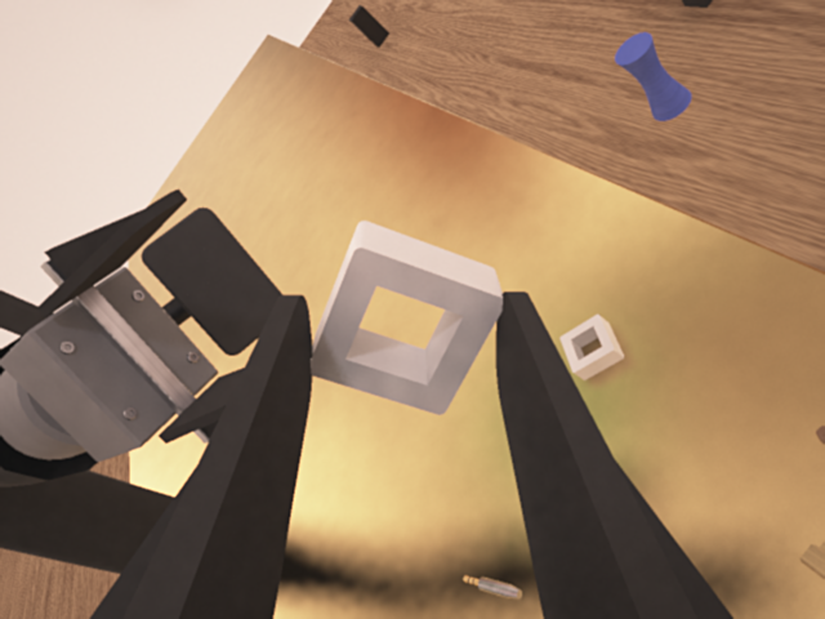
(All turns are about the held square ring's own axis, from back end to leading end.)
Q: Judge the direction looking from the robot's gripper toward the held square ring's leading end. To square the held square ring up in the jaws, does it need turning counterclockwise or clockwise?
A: counterclockwise
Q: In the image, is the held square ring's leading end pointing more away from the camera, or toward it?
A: away
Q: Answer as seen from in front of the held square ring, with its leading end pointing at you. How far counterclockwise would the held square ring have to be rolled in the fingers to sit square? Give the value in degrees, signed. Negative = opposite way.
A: -23
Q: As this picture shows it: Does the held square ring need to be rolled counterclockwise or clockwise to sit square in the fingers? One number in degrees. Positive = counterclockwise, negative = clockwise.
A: 23
